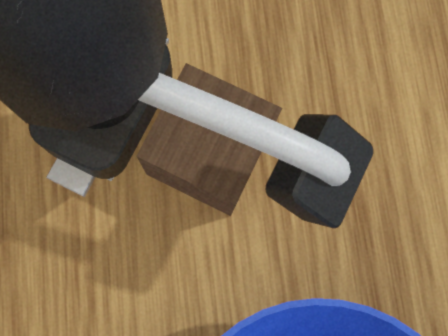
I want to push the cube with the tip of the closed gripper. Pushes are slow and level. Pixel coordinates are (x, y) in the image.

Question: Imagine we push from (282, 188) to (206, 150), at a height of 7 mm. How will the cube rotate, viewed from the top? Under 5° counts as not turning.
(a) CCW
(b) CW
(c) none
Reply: c
